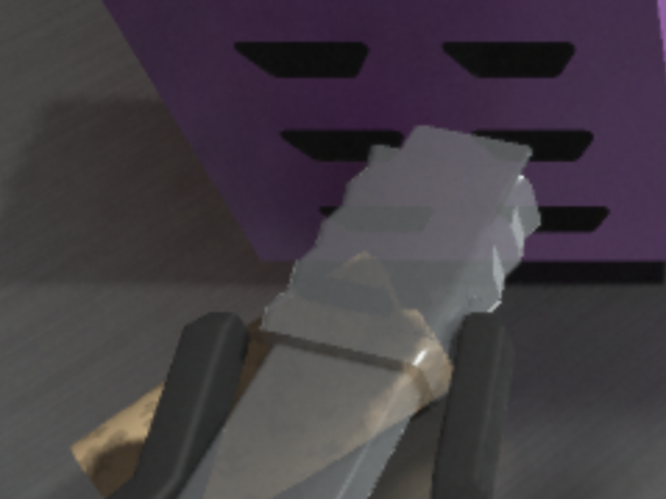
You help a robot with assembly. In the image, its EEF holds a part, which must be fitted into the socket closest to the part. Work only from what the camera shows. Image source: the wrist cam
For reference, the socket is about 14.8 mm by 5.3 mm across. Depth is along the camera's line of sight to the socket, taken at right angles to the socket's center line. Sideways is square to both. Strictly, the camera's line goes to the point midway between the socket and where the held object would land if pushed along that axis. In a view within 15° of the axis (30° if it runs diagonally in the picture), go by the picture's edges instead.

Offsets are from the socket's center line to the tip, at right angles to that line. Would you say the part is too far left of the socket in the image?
Yes
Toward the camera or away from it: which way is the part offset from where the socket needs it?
Away
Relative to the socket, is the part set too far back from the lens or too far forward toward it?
Too far back from the lens, 2.5 mm.
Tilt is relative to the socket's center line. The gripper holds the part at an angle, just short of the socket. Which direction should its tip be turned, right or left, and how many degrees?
Left, 14 degrees
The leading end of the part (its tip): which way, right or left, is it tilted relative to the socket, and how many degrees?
Right, 14°
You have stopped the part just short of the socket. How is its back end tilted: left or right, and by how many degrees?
Left, 14°
